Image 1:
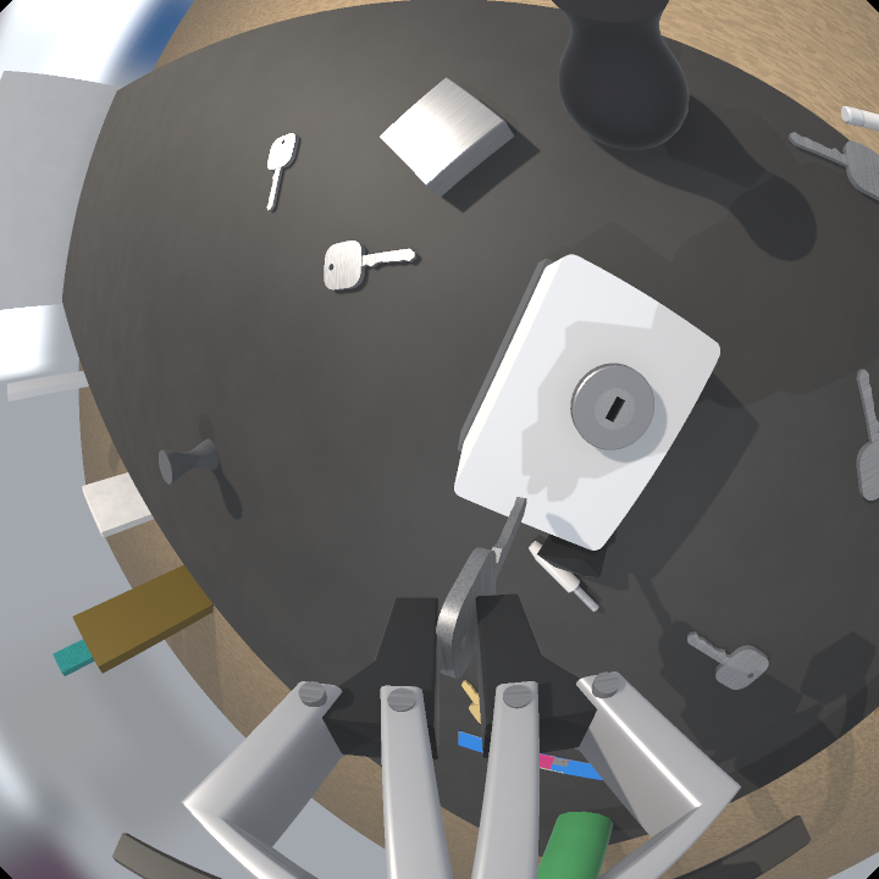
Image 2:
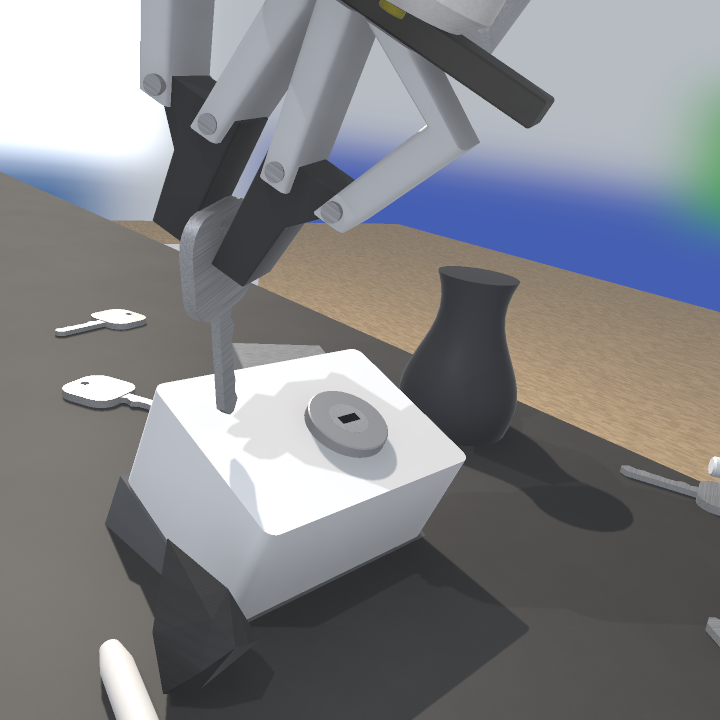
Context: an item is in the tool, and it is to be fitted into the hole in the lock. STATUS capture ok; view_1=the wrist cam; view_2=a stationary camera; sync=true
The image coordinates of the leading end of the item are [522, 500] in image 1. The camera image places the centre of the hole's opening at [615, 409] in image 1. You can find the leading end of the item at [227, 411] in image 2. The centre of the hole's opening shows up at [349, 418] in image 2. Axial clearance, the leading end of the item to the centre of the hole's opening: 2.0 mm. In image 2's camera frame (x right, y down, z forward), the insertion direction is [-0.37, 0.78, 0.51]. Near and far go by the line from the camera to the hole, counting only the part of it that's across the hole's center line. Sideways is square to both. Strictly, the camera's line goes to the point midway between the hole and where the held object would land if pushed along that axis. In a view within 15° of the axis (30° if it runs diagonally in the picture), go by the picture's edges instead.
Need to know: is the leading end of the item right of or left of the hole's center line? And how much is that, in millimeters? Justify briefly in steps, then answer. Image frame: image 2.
Tip at [227, 411], hole at [349, 418]
Gap along the axis ≈ 2.0 mm
Pushed straight in, it lands at [225, 416]
Its miss has a component of 113.2 px left
Scale that way ≈ 3.36 px/mm
Offset = 113.2 / 3.36 = 33.7 mm
So: 33.7 mm left

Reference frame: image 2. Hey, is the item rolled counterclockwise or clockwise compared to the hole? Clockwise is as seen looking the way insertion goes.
Counterclockwise

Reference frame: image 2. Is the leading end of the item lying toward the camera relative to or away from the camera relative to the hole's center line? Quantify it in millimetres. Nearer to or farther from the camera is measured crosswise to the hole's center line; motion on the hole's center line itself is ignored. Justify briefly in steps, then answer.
Image 2: tip at [227, 411], hole at [349, 418]
Image 1: tip at [522, 500], hole at [615, 409]
Let g be the gap along the axis, d the offset away from image 2's camera, and s the offset to the right in image 2
s ≈ -33.6 mm
In image 2 it looks -13.4 mm out along the axis: 0.82 g + 0.57 d + 0.05 s = -13.4
In image 1 it looks 0.1 mm out along the axis: 0.41 g - 0.74 d + 0.53 s = 0.1
Solving: g = 1.8 mm, d = -23.2 mm
So: 23.2 mm toward

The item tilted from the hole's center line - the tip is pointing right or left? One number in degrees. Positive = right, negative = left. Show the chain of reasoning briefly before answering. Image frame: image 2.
Tip at [227, 411]
50 mm back along its center line: [218, 247]
If it were straight, that would be at [284, 261]
The difference has a component of 65.0 px left
At about 4.11 px/mm, that's 65.0 / 4.11 = 15.8 mm
Its back end leans asin(15.8 / 50) = 18° that way, so its tip points right
So: 18
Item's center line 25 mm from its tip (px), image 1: [499, 552]
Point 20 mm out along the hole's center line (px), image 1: [637, 432]
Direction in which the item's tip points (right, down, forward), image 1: [0.42, -0.45, 0.79]
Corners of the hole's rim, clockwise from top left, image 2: [337, 417], [354, 412], [360, 419], [343, 424]
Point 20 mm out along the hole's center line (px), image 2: [373, 369]
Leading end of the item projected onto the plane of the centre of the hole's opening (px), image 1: [522, 497]

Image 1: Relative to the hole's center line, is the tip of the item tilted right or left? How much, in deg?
19° right
